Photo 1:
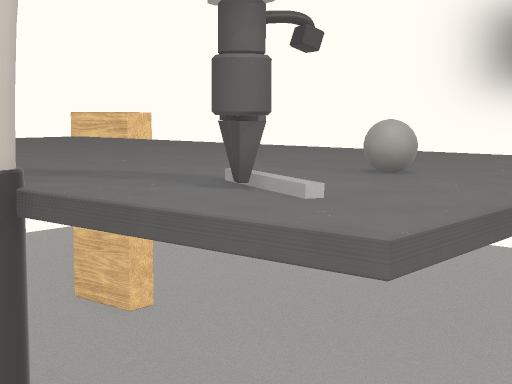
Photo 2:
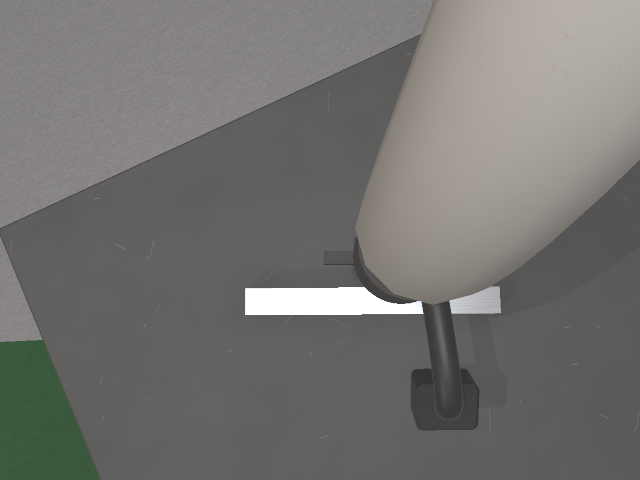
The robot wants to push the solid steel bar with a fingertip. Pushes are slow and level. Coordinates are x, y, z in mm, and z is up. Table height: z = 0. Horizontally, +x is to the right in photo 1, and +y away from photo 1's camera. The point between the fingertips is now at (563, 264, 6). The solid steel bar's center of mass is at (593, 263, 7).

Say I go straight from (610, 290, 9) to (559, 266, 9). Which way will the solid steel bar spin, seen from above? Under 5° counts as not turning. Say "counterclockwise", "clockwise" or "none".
counterclockwise
